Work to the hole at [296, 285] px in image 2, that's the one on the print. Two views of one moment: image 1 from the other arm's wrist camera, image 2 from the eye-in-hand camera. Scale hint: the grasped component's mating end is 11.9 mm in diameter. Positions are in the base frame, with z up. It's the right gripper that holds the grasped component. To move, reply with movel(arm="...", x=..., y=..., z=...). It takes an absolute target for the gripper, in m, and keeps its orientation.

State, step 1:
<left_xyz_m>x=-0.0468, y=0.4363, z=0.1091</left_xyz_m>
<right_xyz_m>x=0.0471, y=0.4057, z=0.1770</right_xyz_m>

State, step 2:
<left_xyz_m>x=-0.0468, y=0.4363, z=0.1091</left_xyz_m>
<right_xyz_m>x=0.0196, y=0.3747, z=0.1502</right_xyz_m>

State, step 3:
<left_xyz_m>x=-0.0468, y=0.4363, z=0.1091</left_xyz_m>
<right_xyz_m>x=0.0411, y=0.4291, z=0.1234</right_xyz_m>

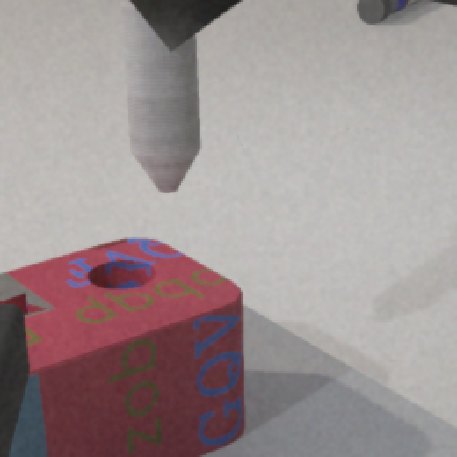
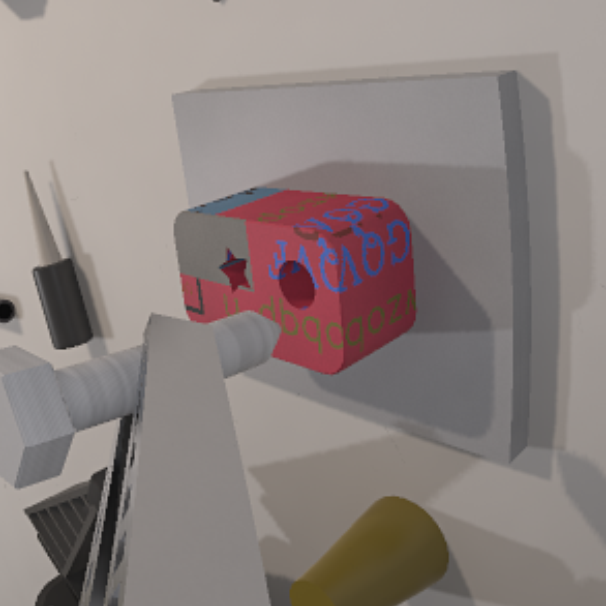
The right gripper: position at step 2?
x=0.0196, y=0.3747, z=0.1502

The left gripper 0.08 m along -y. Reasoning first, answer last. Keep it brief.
Now at x=-0.0468, y=0.4363, z=0.1091
Move by x=0.0000, y=-0.0800, z=0.0000
x: -0.0468 + 0.0000 = -0.0468
y: 0.4363 - 0.0800 = 0.3563
z: 0.1091 + 0.0000 = 0.1091
So: movel(arm="left", x=-0.0468, y=0.3563, z=0.1091)

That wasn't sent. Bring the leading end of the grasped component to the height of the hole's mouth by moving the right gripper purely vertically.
movel(arm="right", x=0.0411, y=0.4291, z=0.1088)
